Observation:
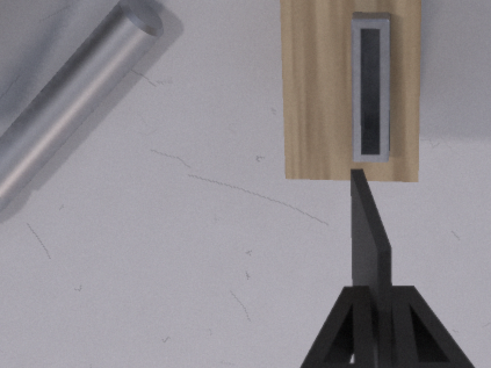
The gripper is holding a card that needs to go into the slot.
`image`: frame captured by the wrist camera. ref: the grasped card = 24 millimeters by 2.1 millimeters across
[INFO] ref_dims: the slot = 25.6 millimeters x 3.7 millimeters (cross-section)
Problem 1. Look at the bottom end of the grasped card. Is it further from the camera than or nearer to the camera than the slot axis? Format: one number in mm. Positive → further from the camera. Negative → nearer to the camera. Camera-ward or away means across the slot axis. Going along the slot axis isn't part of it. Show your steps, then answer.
Leading end at (357, 233), slot at (370, 93)
Gap along the axis ≈ 23.1 mm
Pushed straight in, it lands at (364, 175)
Its miss has a component of 82.2 px further from the camera
Scale that way ≈ 4.79 px/mm
Offset = 82.2 / 4.79 = 17.2 mm
Answer: 17.2
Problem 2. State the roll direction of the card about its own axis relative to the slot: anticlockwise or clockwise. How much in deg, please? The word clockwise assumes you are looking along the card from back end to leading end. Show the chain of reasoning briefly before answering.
Across its leading end, its midline runs from (351, 234) to (363, 233)
Matched to the slot, that would run from (351, 234) to (363, 233)
So it's rolled about 0°
Answer: 0°
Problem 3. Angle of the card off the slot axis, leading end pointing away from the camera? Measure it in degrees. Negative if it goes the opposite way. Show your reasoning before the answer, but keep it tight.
Leading end at (357, 233)
30 mm back along its center line: (383, 320)
If it were straight, that would be at (345, 335)
The difference has a component of 17.7 px nearer to the camera
At about 5.91 px/mm, that's 17.7 / 5.91 = 3.0 mm
Its back end leans asin(3.0 / 30) = 6° that way, so its leading end points further from the camera
Answer: 6
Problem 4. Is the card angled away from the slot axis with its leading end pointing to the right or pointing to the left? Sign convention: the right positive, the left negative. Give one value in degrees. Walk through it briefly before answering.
Leading end at (357, 233)
30 mm back along its center line: (383, 320)
If it were straight, that would be at (345, 335)
The difference has a component of 35.7 px to the right
At about 6.91 px/mm, that's 35.7 / 6.91 = 5.2 mm
Its back end leans asin(5.2 / 30) = 10° that way, so its leading end points to the left
Answer: -10
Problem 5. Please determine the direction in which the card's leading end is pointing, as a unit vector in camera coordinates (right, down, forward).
[-0.10, -0.24, 0.97]
